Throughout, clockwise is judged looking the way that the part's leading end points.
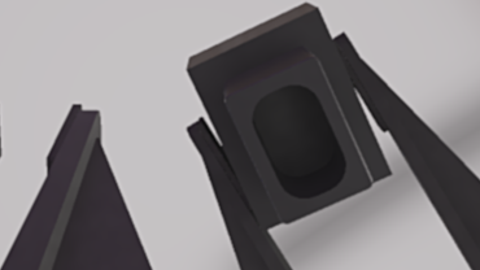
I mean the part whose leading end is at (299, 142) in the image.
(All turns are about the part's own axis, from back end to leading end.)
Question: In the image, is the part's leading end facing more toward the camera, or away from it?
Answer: toward

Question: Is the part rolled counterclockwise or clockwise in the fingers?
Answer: counterclockwise
